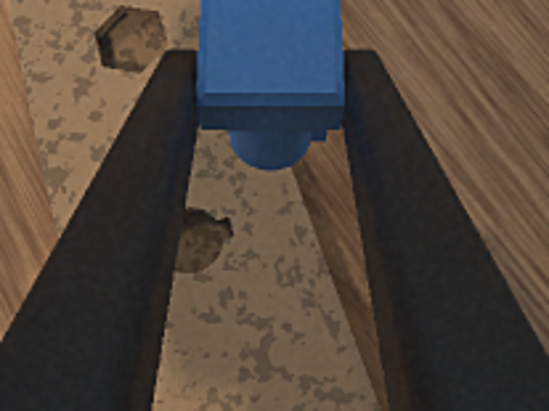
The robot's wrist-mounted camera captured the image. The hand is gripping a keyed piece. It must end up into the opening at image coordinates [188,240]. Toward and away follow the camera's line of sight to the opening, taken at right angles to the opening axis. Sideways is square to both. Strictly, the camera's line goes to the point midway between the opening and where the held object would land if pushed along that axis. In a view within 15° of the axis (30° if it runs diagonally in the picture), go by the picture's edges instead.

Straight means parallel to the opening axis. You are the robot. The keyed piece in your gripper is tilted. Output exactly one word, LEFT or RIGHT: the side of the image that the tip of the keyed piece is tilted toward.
LEFT

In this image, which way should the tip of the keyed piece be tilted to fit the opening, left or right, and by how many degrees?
Right, 6 degrees

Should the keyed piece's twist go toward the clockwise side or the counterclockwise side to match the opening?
counterclockwise

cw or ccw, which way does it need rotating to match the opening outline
ccw

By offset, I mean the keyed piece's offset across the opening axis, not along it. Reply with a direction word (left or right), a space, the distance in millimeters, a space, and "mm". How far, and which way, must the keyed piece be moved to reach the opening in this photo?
left 18.4 mm

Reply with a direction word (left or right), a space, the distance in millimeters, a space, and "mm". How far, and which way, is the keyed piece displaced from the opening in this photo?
right 18.4 mm
